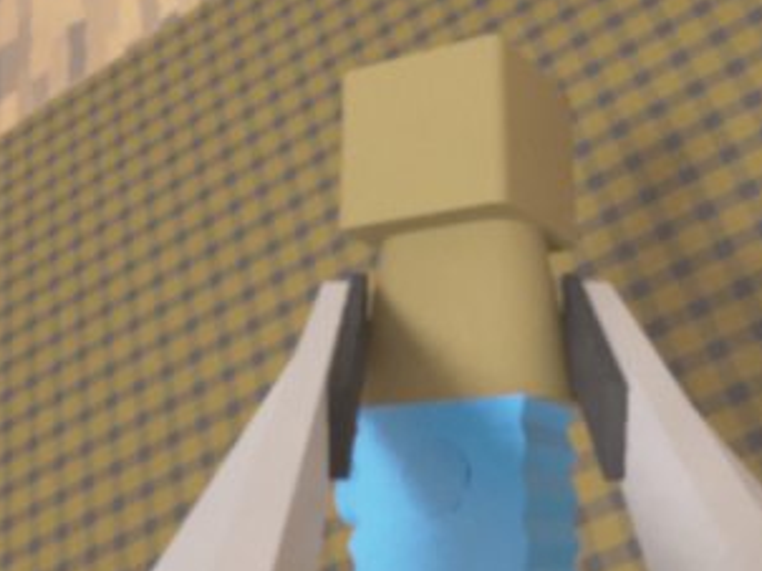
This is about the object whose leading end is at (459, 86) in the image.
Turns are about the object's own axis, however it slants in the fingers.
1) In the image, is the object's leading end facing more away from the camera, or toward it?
away
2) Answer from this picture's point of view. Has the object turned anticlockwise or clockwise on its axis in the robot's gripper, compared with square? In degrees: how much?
anticlockwise, 30°
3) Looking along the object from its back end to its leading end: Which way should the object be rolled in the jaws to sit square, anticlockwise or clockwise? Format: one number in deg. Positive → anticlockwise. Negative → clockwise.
-30
